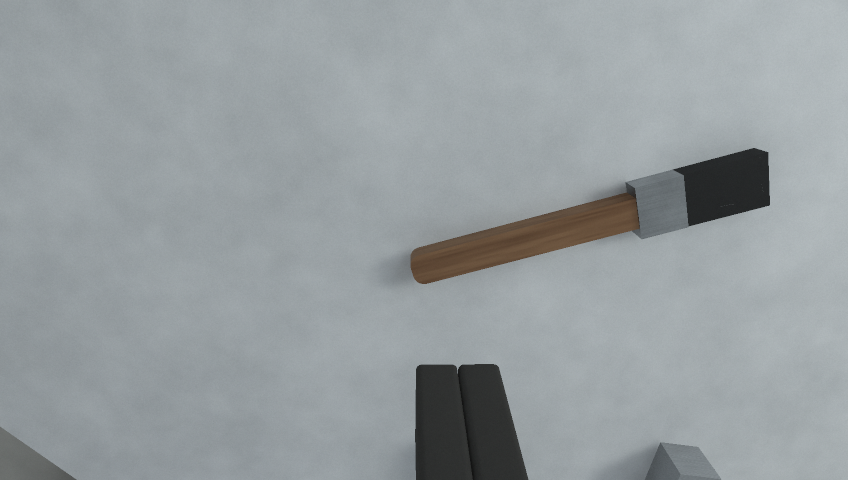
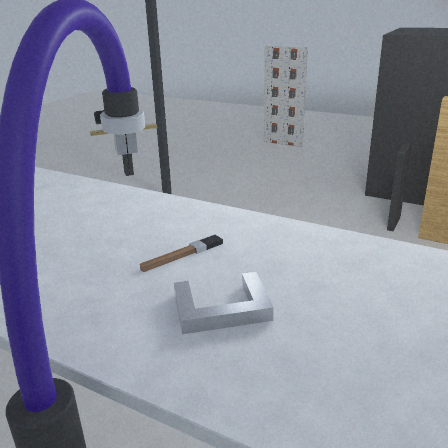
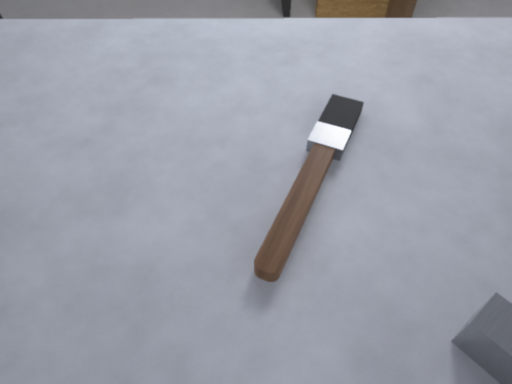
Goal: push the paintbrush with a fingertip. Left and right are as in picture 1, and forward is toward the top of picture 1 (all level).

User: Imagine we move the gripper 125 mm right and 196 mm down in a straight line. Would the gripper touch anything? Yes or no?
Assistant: Yes
